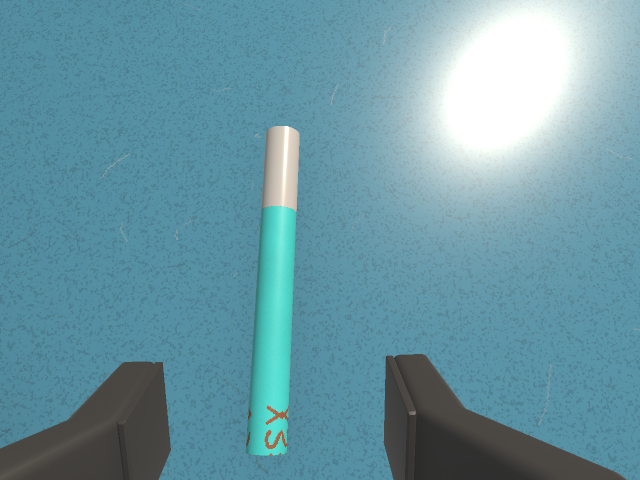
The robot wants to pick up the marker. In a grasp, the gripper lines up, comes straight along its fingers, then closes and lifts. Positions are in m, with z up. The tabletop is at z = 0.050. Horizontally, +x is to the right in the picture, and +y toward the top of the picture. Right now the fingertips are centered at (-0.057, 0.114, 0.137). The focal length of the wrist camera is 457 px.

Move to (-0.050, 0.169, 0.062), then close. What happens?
It's held firmly, and lifts cleanly.
